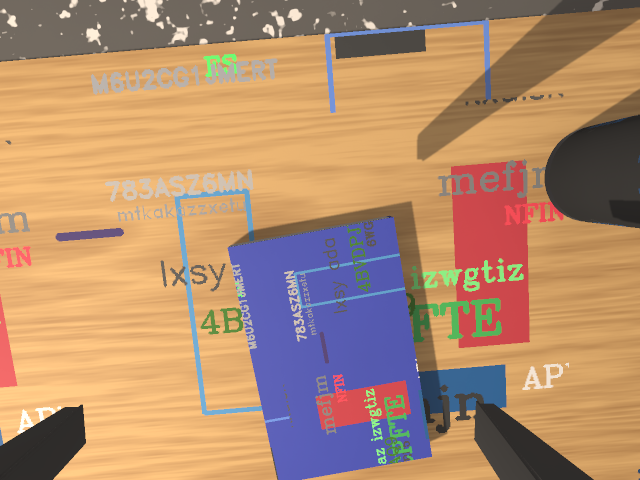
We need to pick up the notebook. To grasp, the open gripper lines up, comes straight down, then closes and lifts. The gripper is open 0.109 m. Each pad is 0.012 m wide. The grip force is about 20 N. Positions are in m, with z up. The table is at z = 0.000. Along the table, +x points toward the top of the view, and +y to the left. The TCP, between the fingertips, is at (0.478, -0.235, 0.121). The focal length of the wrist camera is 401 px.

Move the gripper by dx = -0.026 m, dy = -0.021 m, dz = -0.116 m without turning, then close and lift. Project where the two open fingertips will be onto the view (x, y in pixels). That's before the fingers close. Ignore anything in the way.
(239, 348) and (429, 347)

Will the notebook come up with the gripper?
Yes

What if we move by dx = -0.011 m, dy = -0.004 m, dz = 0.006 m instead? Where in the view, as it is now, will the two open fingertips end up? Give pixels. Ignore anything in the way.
(89, 474) and (494, 470)

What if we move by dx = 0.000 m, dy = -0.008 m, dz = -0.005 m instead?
(122, 413) and (494, 409)

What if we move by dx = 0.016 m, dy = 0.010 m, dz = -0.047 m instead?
(125, 316) and (405, 315)

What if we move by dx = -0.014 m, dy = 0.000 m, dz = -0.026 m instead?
(130, 416) and (443, 413)

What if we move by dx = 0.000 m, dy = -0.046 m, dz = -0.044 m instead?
(267, 357) and (546, 355)

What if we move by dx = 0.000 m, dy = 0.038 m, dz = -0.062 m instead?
(78, 341) and (331, 339)
